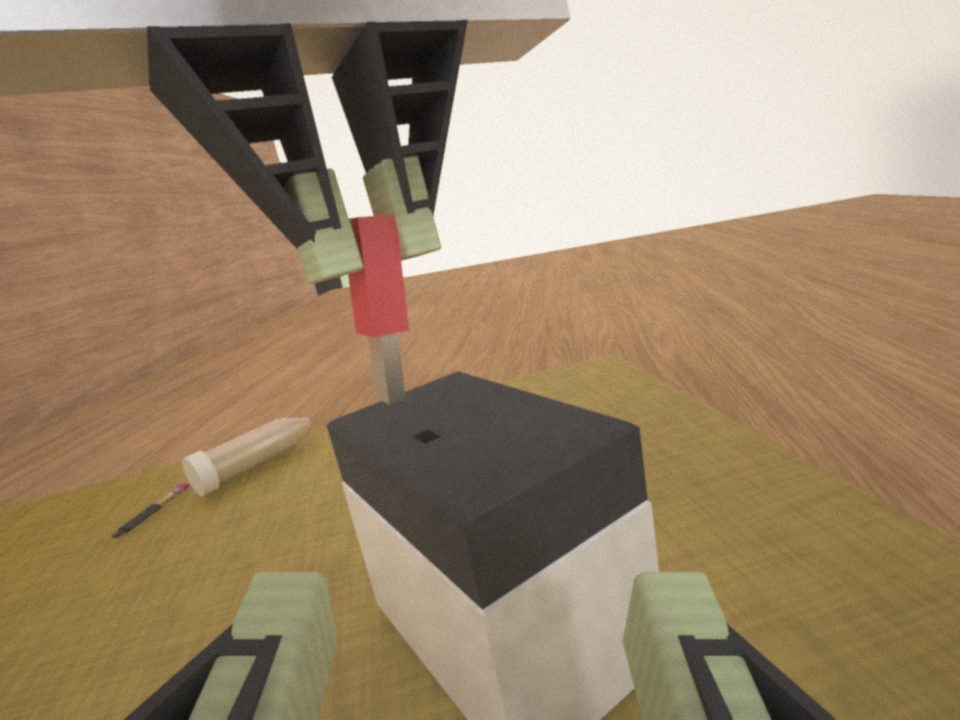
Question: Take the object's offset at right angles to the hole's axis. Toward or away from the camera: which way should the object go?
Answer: Away from the camera
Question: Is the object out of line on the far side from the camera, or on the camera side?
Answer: On the camera side, 9.2 mm.
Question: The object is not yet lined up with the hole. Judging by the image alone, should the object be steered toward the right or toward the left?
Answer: Toward the right
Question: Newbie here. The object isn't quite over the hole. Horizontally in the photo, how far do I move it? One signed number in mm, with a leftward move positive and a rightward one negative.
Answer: -6.5 mm
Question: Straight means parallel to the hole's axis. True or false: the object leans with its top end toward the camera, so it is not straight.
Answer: False
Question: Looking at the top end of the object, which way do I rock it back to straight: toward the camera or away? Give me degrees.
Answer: Toward the camera, 2.0°
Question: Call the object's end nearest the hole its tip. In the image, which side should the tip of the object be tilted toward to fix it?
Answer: Right
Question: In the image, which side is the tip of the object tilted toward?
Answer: Left
